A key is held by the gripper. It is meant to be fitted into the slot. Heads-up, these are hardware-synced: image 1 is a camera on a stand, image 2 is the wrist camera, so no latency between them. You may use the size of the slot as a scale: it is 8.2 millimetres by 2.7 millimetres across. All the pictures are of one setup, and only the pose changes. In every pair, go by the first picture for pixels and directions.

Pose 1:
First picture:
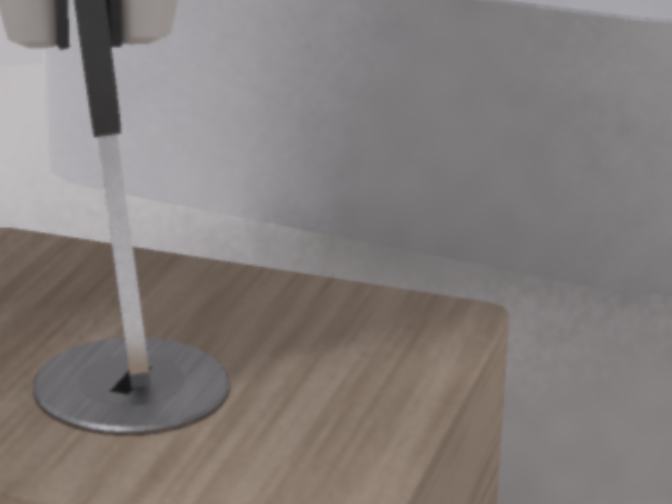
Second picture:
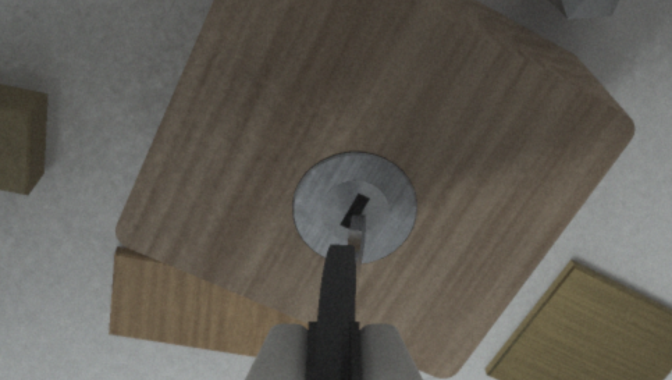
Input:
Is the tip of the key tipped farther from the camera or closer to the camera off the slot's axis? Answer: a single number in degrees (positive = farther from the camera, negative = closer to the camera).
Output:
-5
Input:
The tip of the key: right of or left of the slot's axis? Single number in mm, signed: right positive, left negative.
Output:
1
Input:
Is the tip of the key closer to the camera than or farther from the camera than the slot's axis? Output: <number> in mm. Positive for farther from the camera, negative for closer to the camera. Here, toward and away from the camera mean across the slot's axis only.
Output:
-2

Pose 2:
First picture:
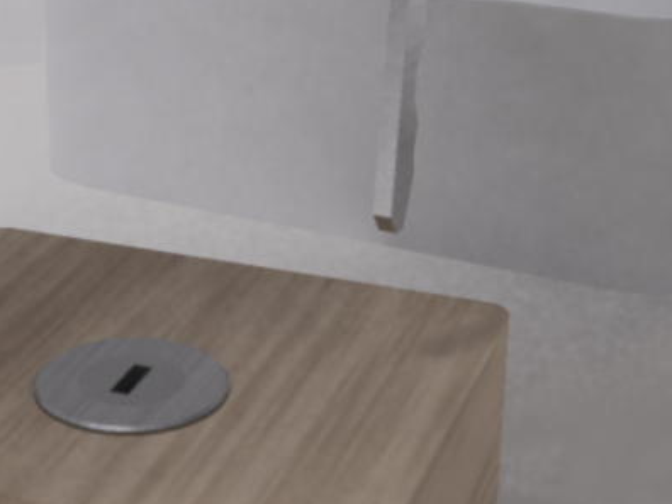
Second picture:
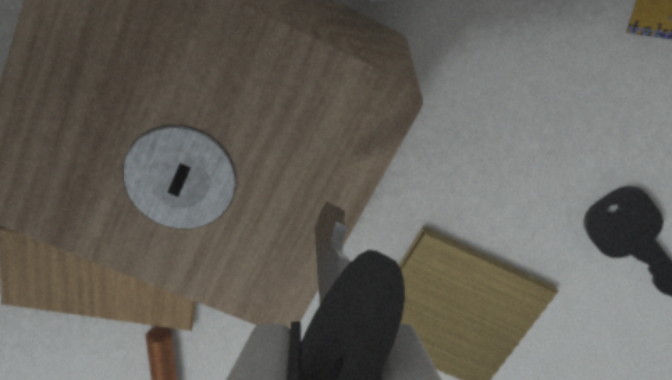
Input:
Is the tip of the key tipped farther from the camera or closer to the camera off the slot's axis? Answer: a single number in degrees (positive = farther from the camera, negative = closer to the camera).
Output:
-3
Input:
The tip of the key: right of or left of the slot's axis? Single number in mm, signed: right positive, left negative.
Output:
33
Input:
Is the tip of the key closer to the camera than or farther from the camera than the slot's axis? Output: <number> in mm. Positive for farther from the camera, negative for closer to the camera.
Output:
6

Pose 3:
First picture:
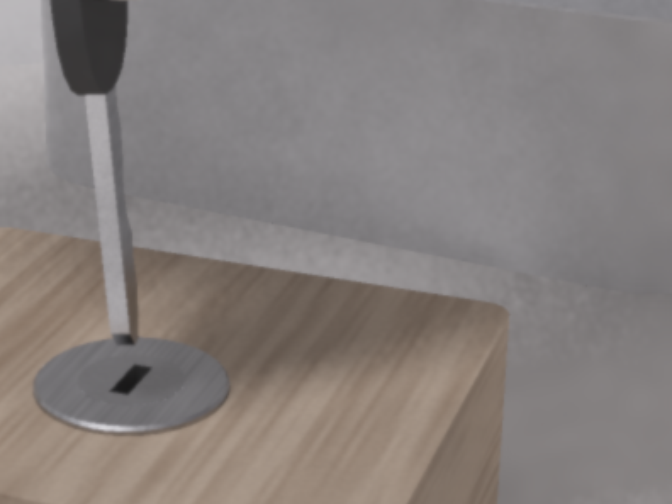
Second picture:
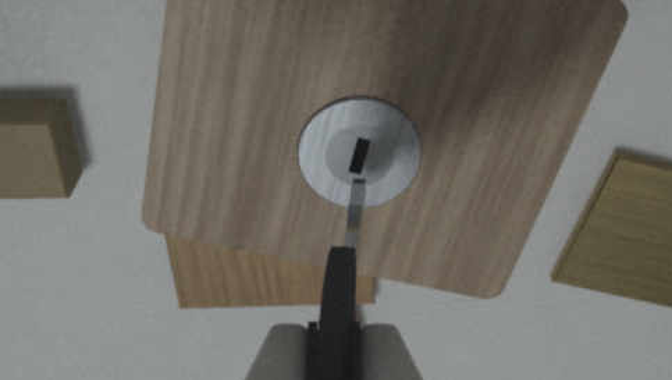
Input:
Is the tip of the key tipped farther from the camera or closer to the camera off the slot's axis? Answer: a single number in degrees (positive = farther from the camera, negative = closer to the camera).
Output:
-2
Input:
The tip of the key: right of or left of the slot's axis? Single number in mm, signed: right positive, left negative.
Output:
0
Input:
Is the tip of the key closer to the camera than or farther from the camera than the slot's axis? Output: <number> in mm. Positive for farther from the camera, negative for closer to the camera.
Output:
-2

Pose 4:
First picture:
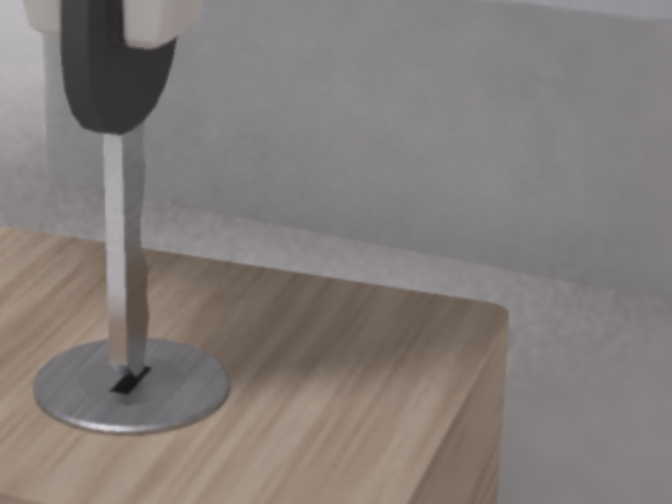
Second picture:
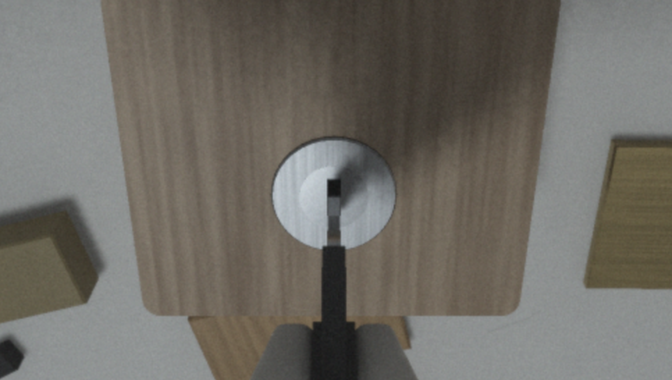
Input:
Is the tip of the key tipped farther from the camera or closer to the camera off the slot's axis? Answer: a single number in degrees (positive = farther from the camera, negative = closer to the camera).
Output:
0
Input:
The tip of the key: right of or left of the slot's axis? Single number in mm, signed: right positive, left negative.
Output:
0
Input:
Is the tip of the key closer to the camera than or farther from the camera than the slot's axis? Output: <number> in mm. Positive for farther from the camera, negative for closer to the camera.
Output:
0

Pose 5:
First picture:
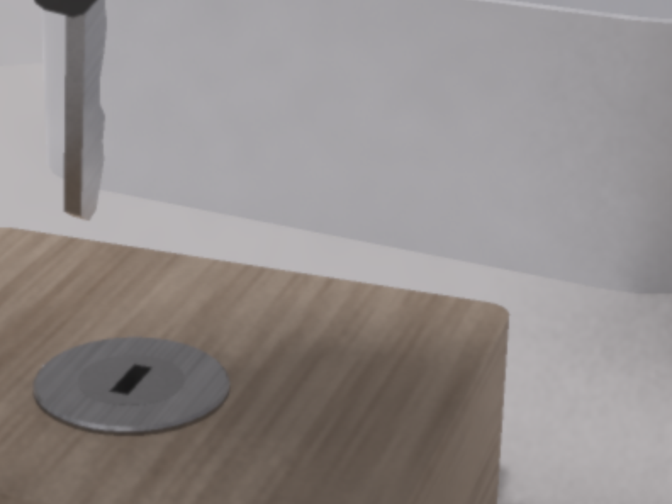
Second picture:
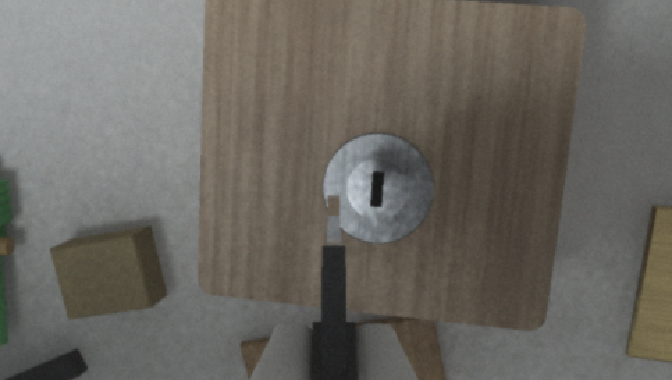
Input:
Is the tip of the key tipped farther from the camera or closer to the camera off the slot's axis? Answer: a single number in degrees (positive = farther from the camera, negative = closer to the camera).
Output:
19
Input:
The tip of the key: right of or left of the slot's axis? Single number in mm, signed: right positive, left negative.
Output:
-5
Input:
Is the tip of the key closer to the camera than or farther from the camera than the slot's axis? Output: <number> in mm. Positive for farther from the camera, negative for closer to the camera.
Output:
3

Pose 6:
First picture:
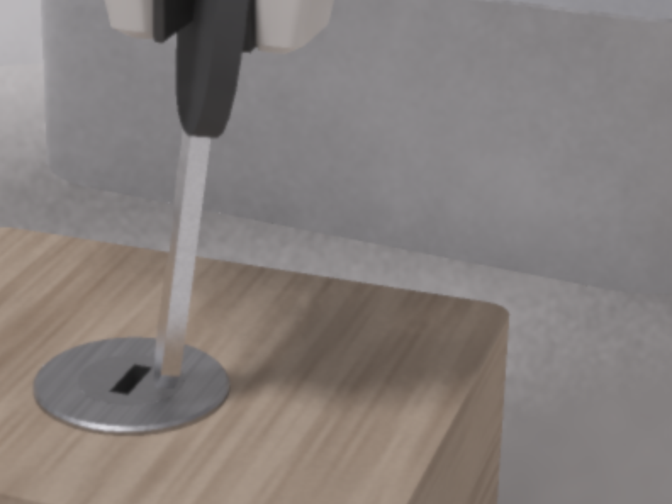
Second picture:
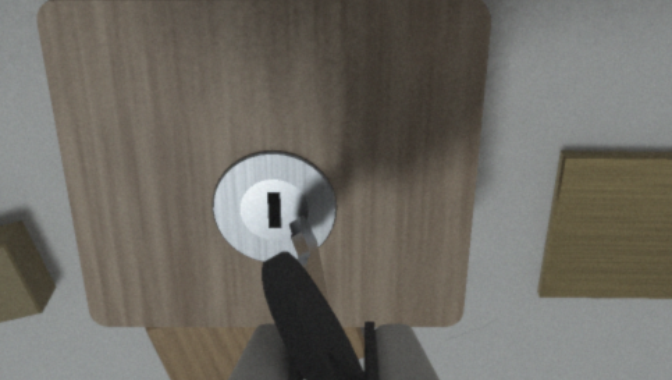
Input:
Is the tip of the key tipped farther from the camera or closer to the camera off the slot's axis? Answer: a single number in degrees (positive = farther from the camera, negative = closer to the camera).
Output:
-4
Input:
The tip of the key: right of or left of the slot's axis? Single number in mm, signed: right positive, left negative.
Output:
4
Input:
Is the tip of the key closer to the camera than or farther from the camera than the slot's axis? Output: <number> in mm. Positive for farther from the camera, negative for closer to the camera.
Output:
-4
